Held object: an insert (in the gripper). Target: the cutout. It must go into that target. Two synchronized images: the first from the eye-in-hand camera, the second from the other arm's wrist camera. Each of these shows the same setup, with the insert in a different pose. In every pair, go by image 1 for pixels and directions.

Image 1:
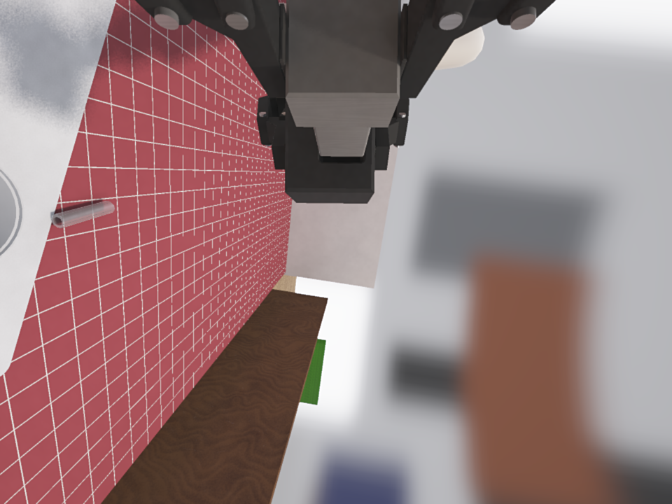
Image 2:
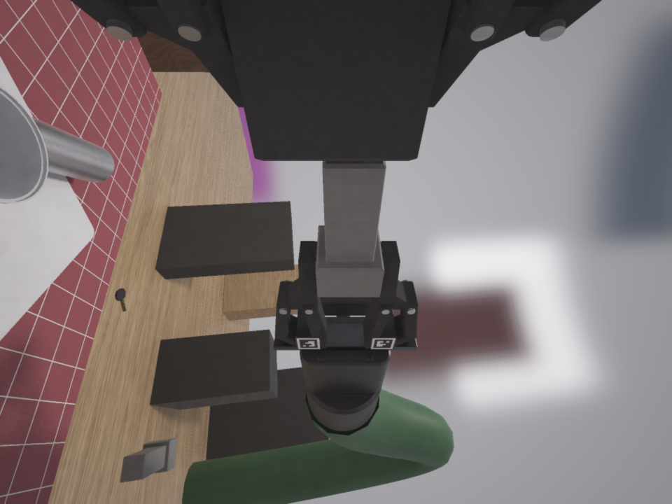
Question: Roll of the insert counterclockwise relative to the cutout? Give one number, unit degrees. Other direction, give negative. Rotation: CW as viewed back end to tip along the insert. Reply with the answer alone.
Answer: 0
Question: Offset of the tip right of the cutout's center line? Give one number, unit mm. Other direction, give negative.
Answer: 0.0
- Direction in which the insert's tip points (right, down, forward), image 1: [0.02, -0.02, 1.00]

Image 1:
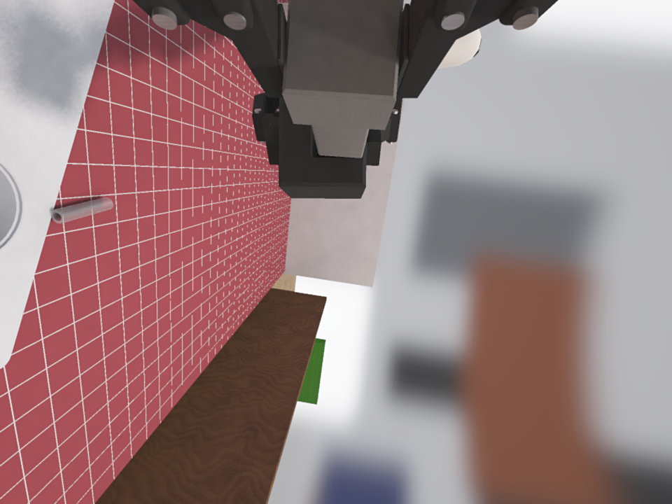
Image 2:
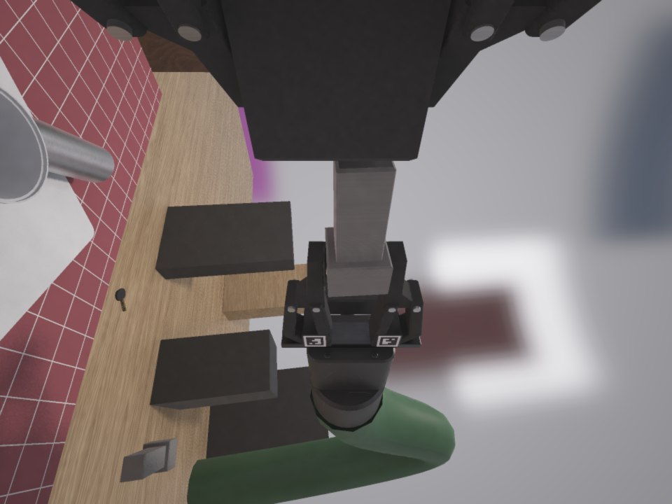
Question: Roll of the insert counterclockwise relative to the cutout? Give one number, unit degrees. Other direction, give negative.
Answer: -4
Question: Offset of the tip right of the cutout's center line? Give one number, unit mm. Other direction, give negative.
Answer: 4.1
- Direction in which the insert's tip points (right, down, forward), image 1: [0.01, -0.02, 1.00]
